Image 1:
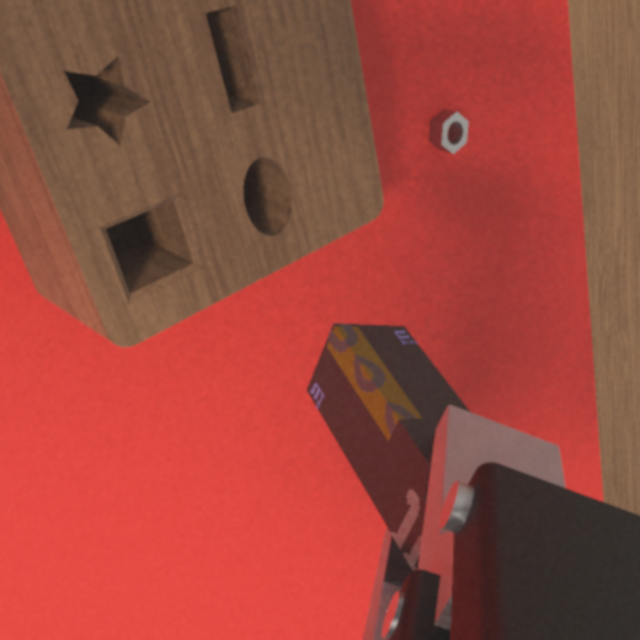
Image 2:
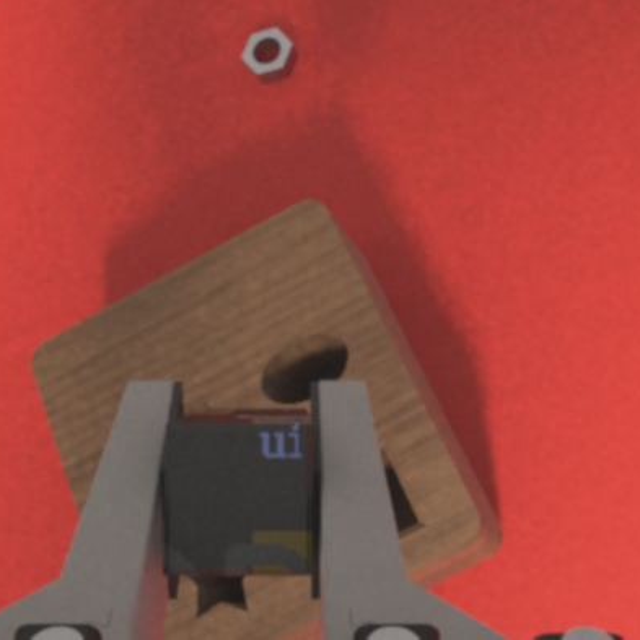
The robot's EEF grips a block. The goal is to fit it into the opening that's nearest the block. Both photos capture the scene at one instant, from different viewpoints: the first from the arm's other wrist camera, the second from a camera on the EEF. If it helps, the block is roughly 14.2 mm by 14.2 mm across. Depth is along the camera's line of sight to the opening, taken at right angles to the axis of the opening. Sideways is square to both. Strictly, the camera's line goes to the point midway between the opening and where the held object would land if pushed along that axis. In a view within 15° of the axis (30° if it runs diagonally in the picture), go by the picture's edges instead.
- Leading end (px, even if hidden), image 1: (354, 355)
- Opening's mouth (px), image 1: (155, 248)
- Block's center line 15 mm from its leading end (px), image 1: (392, 411)
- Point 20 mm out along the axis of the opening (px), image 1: (205, 273)
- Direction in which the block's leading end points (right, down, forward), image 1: [-0.53, -0.57, 0.63]
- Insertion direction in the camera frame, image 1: [-0.76, -0.30, 0.57]
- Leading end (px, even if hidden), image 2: (257, 458)
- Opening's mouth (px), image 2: (364, 501)
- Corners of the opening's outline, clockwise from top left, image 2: (312, 482), (382, 446), (417, 521), (345, 558)
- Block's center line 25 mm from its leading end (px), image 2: (250, 473)
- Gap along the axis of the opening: 68.1 mm
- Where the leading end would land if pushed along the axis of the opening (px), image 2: (368, 505)
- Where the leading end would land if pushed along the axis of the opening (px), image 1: (151, 252)

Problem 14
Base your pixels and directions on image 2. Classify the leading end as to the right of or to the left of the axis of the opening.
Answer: Right

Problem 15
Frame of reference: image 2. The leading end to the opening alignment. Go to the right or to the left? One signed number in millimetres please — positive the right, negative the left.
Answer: -0.8

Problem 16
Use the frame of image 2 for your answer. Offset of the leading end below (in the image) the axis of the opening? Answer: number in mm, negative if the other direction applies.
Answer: 0.8

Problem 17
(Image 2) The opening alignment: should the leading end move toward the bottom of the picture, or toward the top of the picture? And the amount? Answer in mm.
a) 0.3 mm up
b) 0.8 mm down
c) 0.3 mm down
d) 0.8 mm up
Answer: d

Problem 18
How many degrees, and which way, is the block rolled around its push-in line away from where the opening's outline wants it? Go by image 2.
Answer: 26° clockwise.

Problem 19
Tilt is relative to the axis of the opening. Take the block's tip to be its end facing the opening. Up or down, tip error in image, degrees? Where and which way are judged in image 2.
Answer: Up 12°

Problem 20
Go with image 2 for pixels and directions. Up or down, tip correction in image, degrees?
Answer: Down 12°

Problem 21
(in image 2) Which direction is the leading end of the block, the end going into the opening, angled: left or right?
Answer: left

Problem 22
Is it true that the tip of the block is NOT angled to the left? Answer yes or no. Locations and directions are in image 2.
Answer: no

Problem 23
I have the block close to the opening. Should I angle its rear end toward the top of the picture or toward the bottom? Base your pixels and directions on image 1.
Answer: Top
